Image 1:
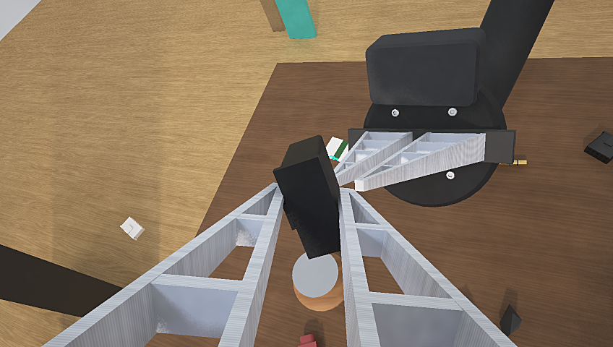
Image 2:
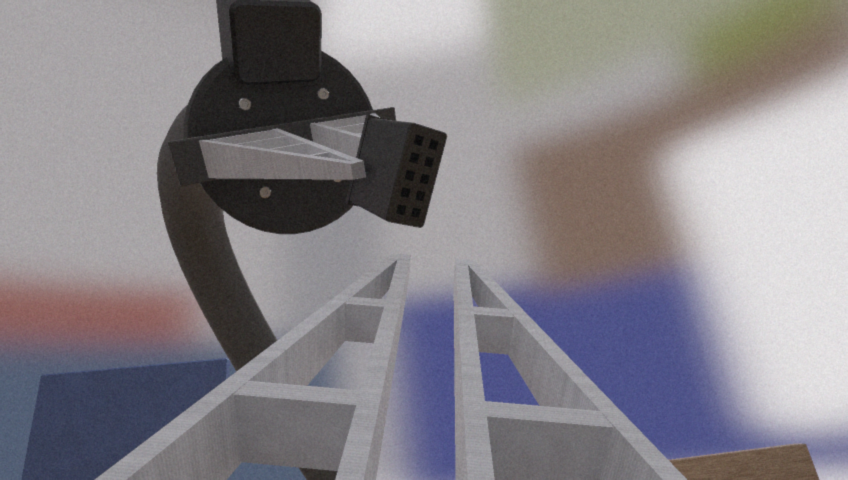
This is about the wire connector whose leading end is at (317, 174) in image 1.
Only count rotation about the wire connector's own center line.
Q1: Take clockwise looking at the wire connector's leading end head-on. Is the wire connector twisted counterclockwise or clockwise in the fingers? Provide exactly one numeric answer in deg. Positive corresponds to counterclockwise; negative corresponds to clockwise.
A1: -24
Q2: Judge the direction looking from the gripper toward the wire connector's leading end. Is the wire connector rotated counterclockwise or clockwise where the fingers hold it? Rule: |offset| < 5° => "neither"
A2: Counterclockwise
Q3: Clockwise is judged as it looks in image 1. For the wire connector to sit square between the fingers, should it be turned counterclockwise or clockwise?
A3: Clockwise
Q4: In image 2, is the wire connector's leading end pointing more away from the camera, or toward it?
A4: Toward
